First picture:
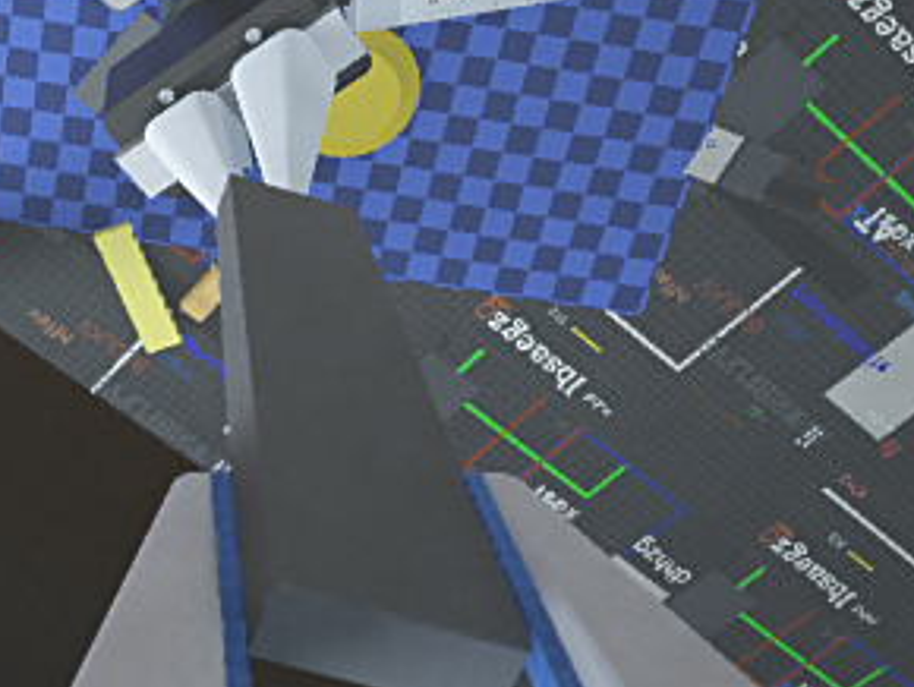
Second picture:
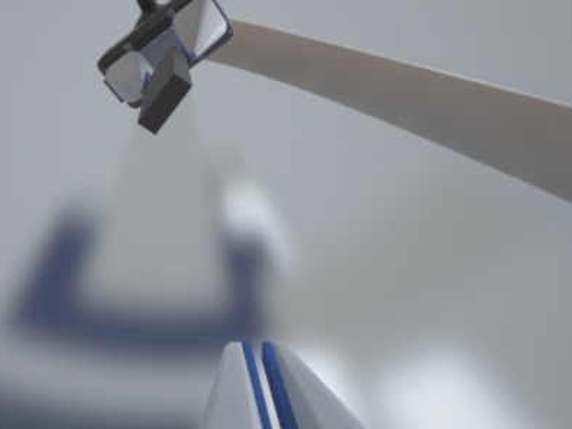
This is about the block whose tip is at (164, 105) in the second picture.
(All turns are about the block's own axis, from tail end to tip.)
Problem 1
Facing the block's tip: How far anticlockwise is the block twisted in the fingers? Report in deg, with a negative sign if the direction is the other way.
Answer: 17
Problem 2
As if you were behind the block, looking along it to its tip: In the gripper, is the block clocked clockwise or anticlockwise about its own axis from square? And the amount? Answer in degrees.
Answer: clockwise, 17°
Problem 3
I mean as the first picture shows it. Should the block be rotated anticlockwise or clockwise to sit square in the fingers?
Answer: anticlockwise
